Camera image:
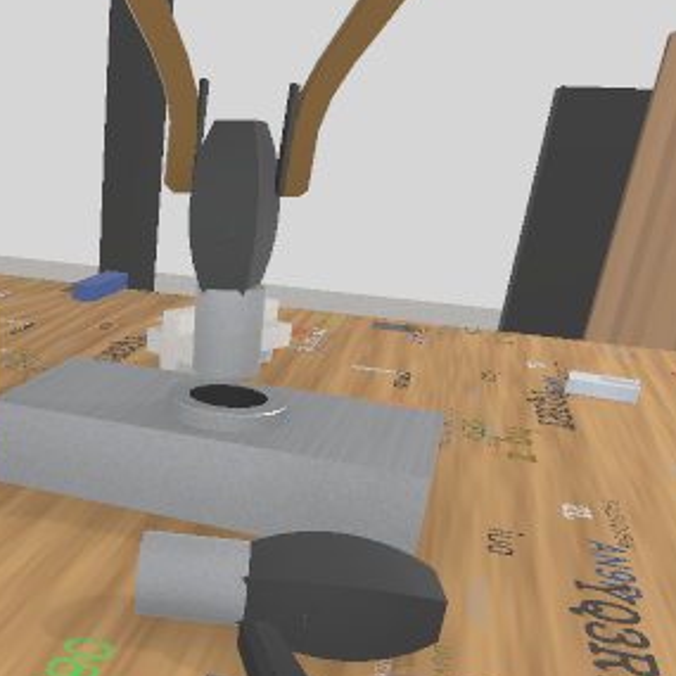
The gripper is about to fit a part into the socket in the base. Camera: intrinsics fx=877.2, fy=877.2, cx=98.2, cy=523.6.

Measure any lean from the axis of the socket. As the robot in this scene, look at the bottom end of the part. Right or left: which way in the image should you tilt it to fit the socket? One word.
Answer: left
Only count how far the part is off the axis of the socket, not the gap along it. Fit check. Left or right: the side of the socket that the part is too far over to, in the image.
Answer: Left
